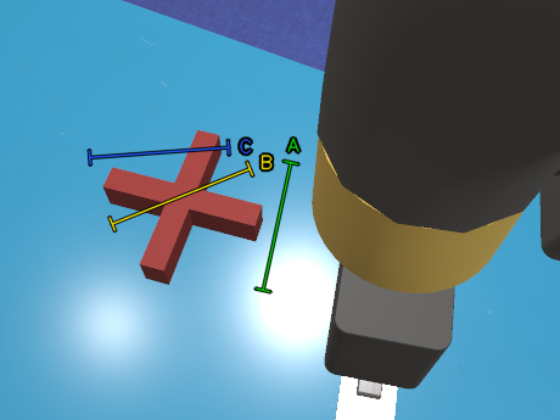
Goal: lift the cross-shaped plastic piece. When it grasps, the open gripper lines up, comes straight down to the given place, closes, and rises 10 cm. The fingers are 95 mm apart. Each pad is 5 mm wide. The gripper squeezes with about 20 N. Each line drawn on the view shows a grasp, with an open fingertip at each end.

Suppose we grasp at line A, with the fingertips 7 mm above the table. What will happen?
The fingers miss it, and close on air.
